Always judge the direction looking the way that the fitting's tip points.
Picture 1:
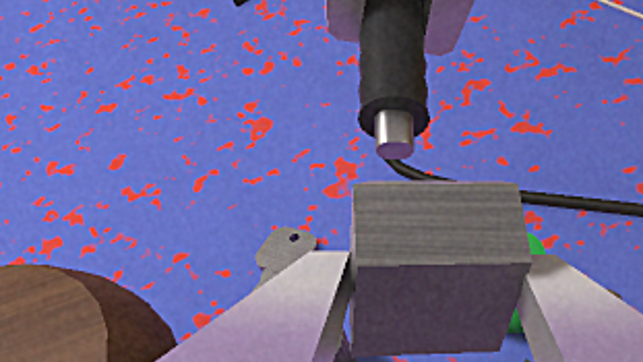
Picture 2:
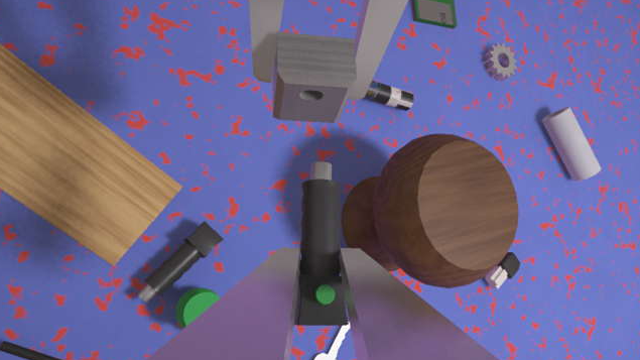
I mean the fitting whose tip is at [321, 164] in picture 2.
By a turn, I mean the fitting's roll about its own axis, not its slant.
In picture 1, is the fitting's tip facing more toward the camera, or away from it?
toward
